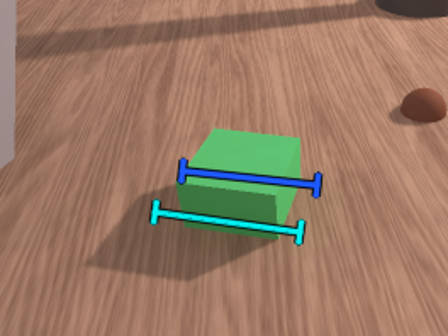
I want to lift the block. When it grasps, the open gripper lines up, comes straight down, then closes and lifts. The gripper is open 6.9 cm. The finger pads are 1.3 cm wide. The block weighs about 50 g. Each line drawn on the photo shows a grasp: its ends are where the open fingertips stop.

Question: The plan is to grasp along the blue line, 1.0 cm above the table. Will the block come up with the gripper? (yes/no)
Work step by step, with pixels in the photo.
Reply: Open fingertips: (182, 170) and (317, 185)
Way in: clear.
The fingers overlap it by 1.6 cm from their tips.
Width at the pads: 4.5 cm
Once gripped, the pads press on it head-on.
Weight: about 50 g
Center of mass: (244, 180), 0.7 cm horizontally from the middle of where it's gripped
The pads can hold that.
Answer: yes
